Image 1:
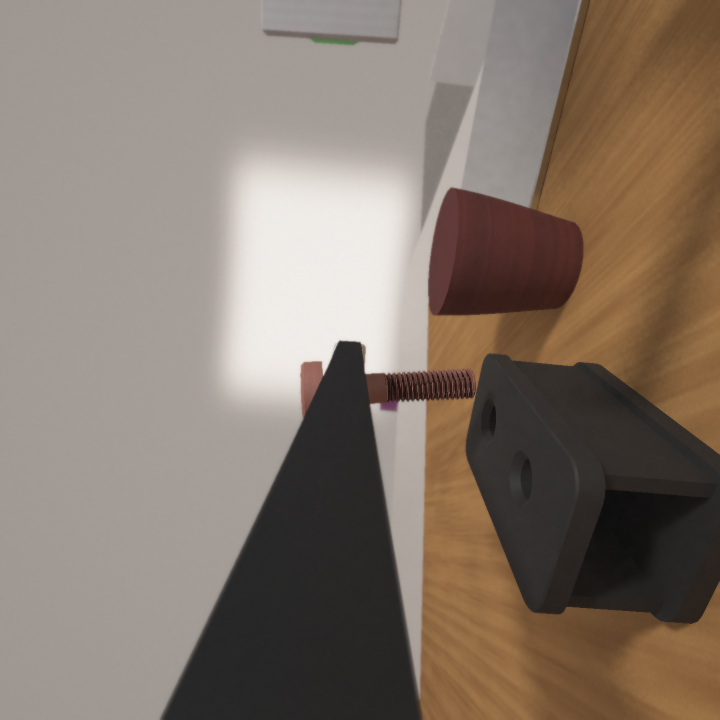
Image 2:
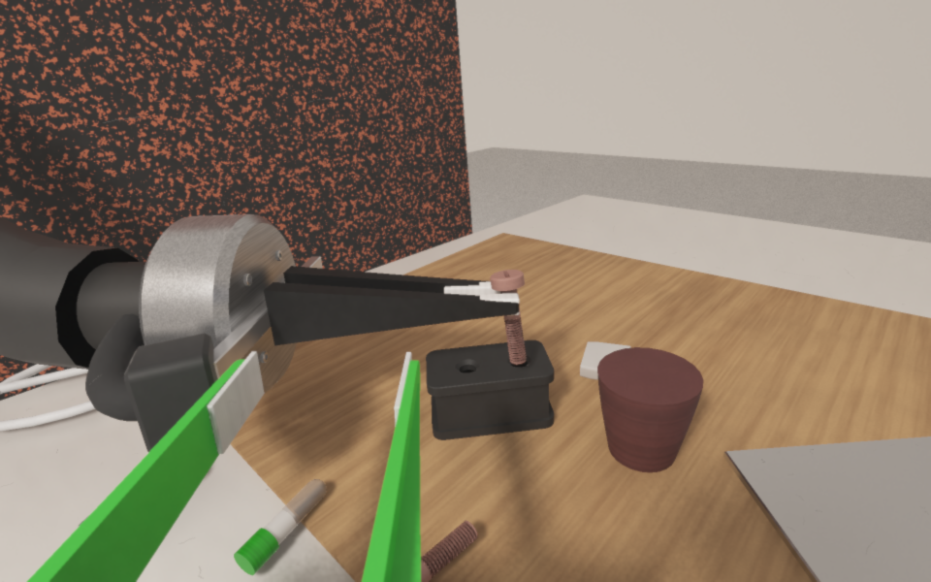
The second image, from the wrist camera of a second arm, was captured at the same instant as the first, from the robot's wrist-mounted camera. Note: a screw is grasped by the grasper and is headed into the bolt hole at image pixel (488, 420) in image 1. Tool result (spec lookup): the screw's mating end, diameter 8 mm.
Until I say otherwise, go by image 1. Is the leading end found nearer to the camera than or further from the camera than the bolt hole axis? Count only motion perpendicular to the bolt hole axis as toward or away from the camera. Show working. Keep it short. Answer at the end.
Image 1: leading end at [471, 383], bolt hole at [488, 420]
Image 2: leading end at [518, 360], bolt hole at [519, 360]
Let g be the gap along the axis, d the offset away from image 1's camera, and s the offset downward in image 1
s ≈ -9.3 mm
In image 1 it looks 4.7 mm out along the axis: 0.95 g + 0.32 d + 0.01 s = 4.7
In image 2 it looks -0.4 mm across the axis (right is positive): 0.83 d - 0.56 s = -0.4
Solving: g = 7.3 mm, d = -6.8 mm
Answer: nearer
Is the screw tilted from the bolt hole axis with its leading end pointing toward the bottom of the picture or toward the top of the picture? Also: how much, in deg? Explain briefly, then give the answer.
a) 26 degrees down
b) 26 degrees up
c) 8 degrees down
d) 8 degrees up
Leading end at [471, 383]
30 mm back along its center line: [355, 389]
If it were straight, that would be at [355, 372]
The difference has a component of 16.6 px toward the bottom of the picture
At about 3.95 px/mm, that's 16.6 / 3.95 = 4.2 mm
Its back end leans asin(4.2 / 30) = 8° that way, so its leading end points toward the top of the picture
Answer: d
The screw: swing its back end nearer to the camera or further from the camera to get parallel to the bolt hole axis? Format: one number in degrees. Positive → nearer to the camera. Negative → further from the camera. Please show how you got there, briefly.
If it were straight, the screw would be seen about 74° from end-on
It's seen about 73° from end-on
Its back end leans 74 - 73 = 1° nearer to the camera, so its leading end points further from the camera
Answer: -1
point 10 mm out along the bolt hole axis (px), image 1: [451, 417]
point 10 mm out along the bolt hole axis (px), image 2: [518, 343]
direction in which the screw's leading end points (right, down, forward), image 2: [0.16, 0.94, 0.30]
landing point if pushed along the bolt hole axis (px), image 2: [518, 373]
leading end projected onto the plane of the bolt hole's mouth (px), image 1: [499, 386]
